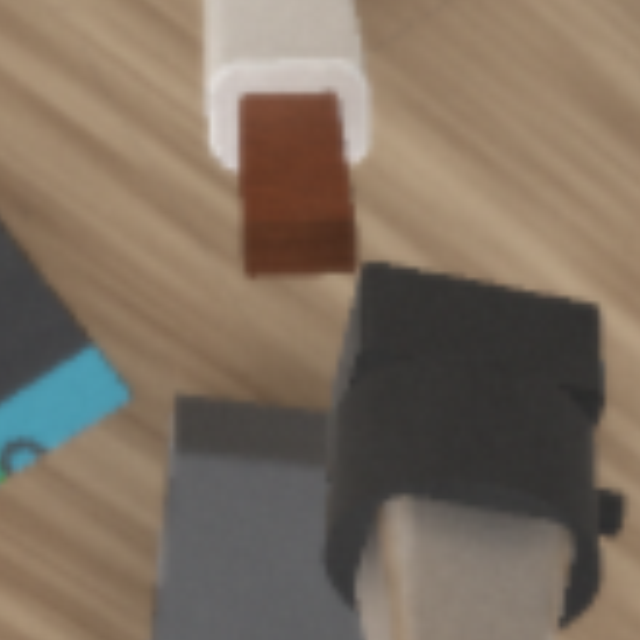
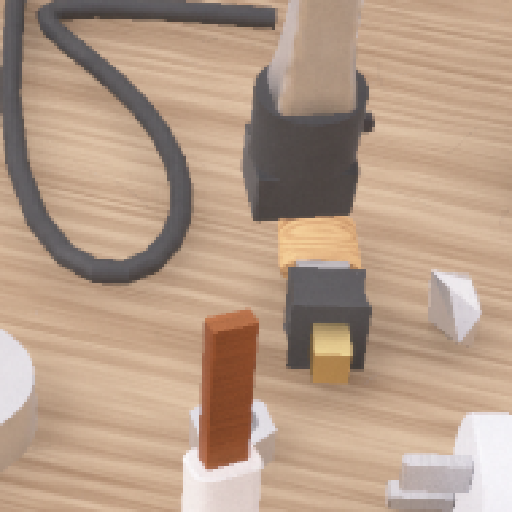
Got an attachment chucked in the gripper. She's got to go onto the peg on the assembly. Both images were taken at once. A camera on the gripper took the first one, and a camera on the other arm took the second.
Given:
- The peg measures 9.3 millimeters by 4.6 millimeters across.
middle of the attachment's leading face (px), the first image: [463, 350]
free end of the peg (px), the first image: [299, 248]
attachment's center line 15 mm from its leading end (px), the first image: [463, 489]
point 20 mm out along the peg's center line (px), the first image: [307, 346]
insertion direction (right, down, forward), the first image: [-0.09, -0.58, 0.81]
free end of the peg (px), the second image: [231, 320]
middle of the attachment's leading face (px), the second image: [295, 190]
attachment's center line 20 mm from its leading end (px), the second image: [310, 102]
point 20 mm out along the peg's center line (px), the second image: [237, 224]
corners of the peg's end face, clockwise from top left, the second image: [203, 318], [249, 308], [260, 322], [213, 333]
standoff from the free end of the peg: 23.8 mm
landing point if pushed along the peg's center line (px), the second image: [285, 305]
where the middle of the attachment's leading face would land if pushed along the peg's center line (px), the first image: [437, 233]

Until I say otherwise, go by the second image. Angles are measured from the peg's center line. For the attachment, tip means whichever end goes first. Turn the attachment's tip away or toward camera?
toward

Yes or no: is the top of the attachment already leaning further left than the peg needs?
no

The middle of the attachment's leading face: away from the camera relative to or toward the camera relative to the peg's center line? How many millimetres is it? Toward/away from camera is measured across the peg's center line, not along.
5.8 mm away

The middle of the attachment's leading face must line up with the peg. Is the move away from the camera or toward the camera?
toward

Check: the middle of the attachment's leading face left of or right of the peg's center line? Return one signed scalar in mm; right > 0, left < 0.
9.6

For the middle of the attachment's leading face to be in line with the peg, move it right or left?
left

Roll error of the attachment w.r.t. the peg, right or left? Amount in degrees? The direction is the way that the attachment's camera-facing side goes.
13 deg left

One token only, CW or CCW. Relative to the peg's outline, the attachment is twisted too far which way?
CW
